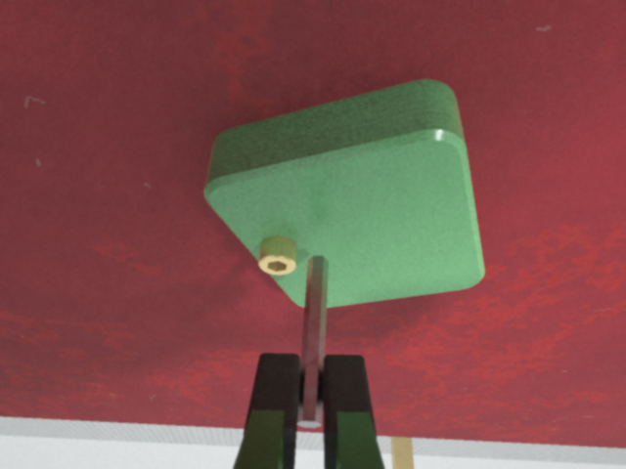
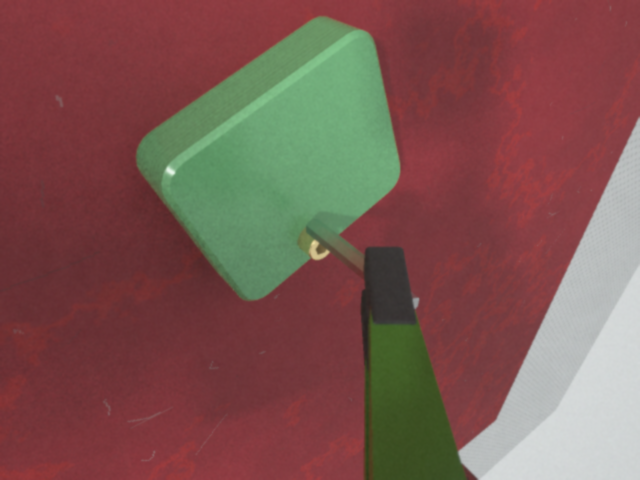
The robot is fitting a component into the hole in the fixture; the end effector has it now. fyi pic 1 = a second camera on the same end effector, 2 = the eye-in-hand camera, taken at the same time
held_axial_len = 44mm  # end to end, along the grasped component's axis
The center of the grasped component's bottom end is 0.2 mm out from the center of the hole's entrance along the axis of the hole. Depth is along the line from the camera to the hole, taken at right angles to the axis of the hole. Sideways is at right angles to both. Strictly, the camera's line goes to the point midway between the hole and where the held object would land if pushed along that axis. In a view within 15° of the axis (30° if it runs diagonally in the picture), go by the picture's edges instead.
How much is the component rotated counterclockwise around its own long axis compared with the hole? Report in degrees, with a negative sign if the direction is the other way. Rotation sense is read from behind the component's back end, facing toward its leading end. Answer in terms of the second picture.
-20

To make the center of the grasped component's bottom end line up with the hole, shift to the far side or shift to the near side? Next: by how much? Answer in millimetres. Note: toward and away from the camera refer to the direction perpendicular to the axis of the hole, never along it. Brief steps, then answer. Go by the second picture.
The second picture: leading end at [311, 225], hole at [322, 247]
The first picture: leading end at [318, 259], hole at [277, 266]
Let g be the gap along the axis, d the offset away from the second picture's camera, and s the offset downward in the second picture
s ≈ -3.3 mm
In the second picture it looks -7.2 mm out along the axis: 0.8 g + 0.6 d + 0.01 s = -7.2
In the first picture it looks 11.2 mm across the axis (right is positive): -0.74 d - 0.68 s = 11.2
Solving: g = 0.1 mm, d = -12.1 mm
So: Far side, 12.1 mm

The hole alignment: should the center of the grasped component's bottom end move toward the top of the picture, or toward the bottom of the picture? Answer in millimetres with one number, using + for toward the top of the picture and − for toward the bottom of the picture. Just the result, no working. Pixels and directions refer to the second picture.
-3.3

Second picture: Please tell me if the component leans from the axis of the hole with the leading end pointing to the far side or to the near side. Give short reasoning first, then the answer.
If it were straight, the component would be seen about 50° from end-on
It's seen about 52° from end-on
Its back end leans 52 - 50 = 2° to the far side, so its leading end points to the near side
So: Near side
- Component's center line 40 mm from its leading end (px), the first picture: [309, 408]
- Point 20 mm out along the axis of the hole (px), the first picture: [271, 332]
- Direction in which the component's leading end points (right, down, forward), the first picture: [0.05, -0.84, 0.55]
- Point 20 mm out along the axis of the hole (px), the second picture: [361, 279]
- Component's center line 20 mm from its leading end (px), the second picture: [353, 258]
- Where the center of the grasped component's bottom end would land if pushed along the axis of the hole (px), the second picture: [311, 224]
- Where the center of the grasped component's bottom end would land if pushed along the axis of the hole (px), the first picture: [318, 258]

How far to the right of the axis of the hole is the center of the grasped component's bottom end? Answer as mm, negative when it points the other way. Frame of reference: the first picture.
11.4

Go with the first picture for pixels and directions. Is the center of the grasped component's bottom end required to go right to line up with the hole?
No
